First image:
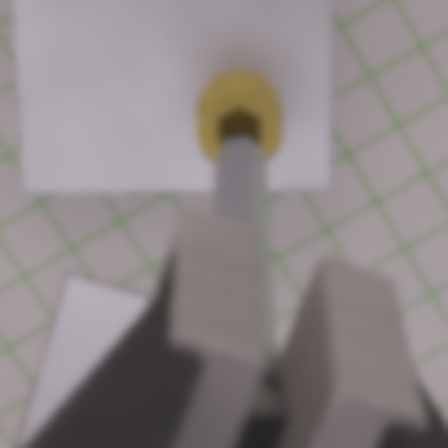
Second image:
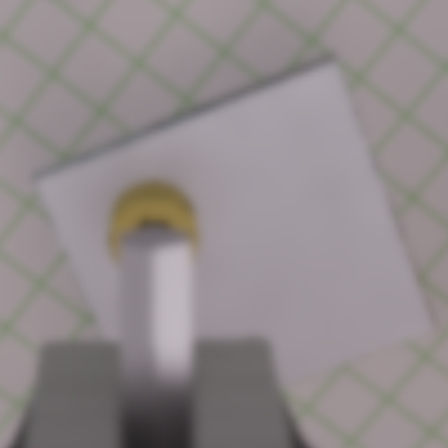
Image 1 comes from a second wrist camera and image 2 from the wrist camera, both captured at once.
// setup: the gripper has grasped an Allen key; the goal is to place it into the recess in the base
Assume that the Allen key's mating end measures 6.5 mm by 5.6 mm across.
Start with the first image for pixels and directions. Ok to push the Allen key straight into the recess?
Not yet. Turn the Allen key 21° anticlockwise, as seen from its tail end. Then push it straight in.
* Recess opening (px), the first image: (239, 131)
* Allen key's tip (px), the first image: (239, 159)
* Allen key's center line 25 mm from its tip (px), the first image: (241, 227)
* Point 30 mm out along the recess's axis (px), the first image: (241, 208)
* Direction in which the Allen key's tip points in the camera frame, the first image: [0.00, -0.35, 0.94]
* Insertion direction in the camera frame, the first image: [0.00, -0.35, 0.94]
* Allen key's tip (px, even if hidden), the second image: (154, 268)
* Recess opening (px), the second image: (153, 241)
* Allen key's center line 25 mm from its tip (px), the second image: (155, 338)
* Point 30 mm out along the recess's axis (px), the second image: (154, 317)
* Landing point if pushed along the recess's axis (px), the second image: (153, 241)
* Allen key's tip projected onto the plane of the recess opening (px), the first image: (239, 131)
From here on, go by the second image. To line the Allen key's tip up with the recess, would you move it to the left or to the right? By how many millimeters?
0 mm
